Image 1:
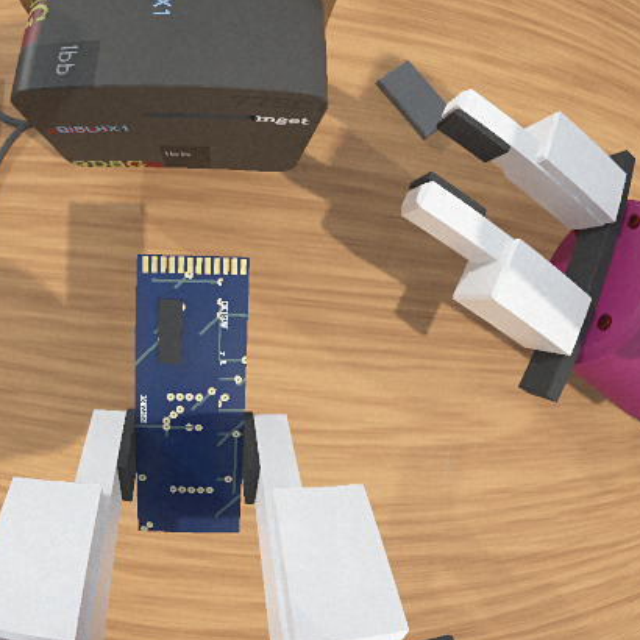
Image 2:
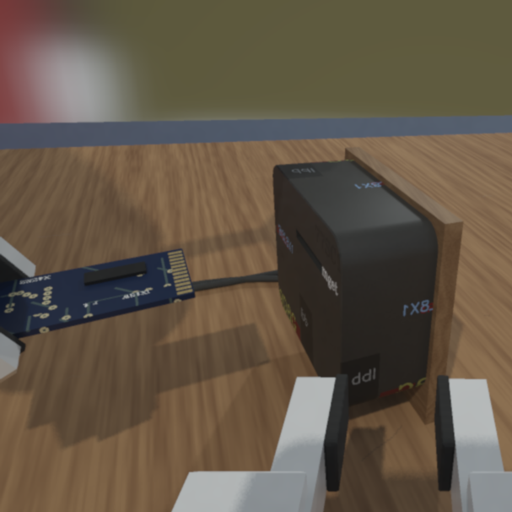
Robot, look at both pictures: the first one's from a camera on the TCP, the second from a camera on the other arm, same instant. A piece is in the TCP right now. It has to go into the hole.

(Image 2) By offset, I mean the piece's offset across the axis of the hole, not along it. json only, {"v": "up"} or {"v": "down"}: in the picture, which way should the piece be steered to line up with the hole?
{"v": "up"}
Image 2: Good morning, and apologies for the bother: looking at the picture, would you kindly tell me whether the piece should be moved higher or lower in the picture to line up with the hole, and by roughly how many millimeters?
Higher, by 1.0 mm
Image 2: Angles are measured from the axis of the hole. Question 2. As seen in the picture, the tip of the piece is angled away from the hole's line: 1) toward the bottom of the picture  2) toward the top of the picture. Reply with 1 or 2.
2
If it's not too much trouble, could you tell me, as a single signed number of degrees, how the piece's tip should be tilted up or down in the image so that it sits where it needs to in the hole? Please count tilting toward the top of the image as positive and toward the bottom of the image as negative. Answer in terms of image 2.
-4°
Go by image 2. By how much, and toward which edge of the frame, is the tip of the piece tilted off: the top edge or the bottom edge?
4° toward the top edge
